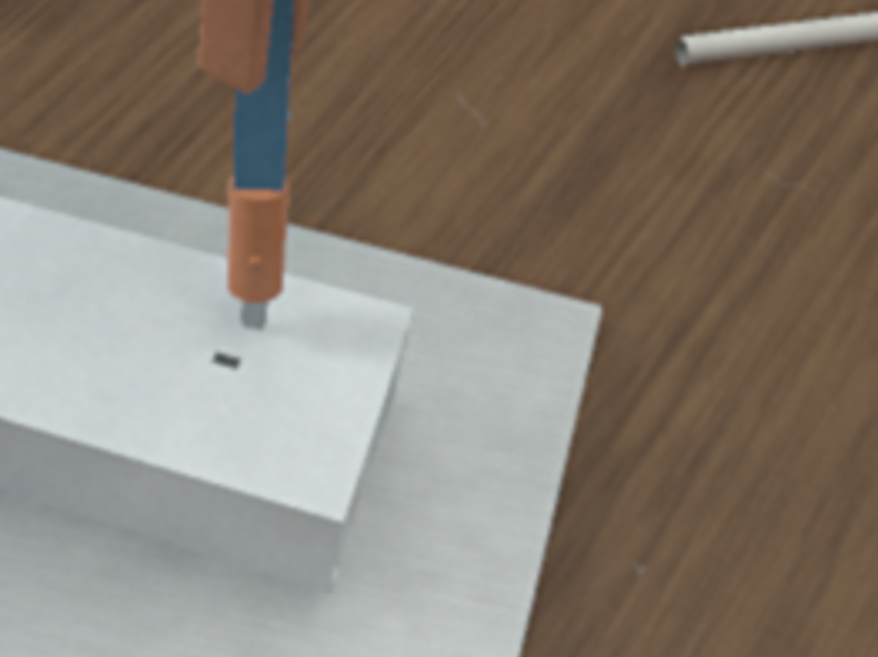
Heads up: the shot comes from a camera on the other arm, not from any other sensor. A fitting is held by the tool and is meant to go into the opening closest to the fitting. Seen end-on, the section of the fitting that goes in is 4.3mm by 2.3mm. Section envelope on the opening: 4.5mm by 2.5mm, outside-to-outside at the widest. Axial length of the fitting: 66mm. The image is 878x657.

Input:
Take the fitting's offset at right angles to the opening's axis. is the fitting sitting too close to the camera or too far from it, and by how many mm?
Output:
too far from the camera, 7 mm
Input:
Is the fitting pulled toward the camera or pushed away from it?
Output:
pushed
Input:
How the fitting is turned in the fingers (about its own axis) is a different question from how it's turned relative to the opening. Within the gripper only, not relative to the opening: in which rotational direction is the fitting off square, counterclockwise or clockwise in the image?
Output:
Counterclockwise
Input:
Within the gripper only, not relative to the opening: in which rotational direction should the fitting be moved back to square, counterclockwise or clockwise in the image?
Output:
Clockwise
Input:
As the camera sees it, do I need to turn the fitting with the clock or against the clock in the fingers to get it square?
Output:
with
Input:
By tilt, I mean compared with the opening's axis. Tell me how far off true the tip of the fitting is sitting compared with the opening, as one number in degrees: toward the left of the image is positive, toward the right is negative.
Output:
-3°
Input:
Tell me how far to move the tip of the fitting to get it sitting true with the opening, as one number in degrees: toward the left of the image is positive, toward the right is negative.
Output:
3°
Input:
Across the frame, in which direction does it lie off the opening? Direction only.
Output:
right
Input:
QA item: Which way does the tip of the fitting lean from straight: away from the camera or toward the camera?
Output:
The tip leans 9° toward the camera.
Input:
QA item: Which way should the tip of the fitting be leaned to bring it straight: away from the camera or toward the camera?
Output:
The tip should be leaned 9° away from the camera.
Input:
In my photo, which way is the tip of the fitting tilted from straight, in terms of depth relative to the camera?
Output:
Toward the camera
